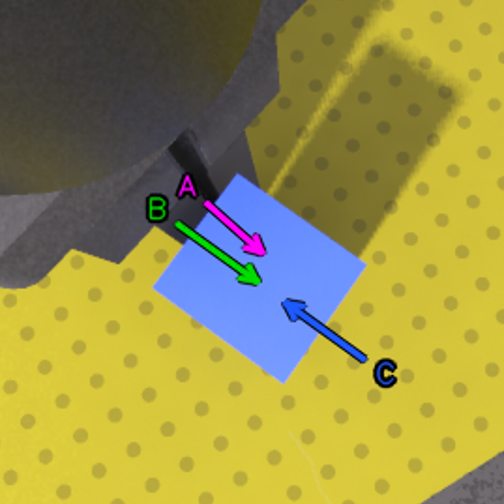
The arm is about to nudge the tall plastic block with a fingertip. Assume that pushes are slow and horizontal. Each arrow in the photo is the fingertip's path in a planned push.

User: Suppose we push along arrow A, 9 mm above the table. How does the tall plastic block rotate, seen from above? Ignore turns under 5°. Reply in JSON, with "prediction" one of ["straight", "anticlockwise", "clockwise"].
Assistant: {"prediction": "clockwise"}
